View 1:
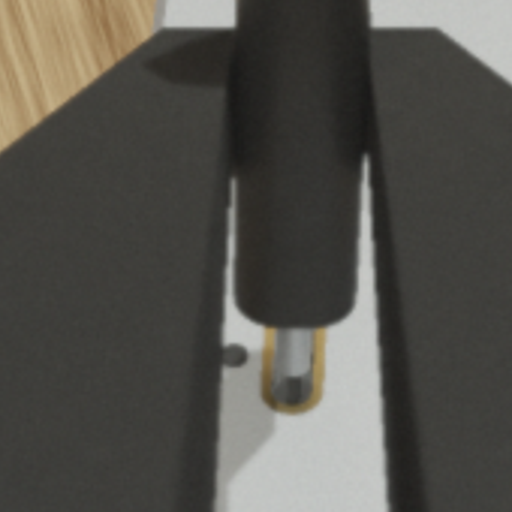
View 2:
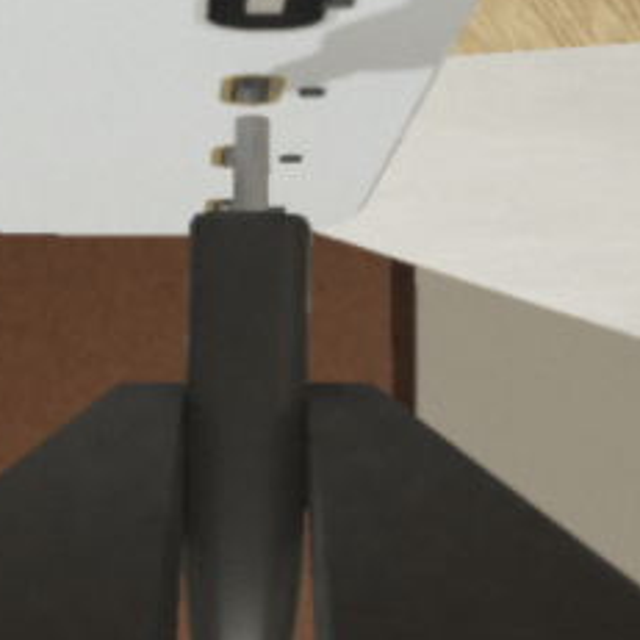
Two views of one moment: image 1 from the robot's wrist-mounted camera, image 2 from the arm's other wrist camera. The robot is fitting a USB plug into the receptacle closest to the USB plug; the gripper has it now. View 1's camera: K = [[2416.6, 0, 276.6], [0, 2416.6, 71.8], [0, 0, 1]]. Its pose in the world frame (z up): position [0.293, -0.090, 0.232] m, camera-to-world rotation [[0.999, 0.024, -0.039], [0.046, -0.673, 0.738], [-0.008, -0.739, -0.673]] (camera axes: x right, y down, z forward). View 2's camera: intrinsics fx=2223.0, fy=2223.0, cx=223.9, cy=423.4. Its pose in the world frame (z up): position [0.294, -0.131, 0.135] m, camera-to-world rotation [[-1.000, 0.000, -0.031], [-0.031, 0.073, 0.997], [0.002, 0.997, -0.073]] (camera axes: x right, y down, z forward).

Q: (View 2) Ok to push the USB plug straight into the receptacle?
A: Not yet. Roll the USB plug 2° clockwise, as seen from its back end. Then slide it straight in.
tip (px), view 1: [292, 335]
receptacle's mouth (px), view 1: [293, 359]
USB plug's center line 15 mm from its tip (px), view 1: [297, 181]
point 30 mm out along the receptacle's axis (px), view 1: [291, 46]
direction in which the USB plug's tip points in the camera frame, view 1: [-0.02, 0.76, 0.65]
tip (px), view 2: [252, 124]
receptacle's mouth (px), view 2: [251, 89]
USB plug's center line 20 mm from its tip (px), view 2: [246, 406]
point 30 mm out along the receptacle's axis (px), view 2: [252, 512]
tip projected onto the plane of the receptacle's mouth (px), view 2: [252, 90]
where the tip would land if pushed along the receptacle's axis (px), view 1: [292, 358]
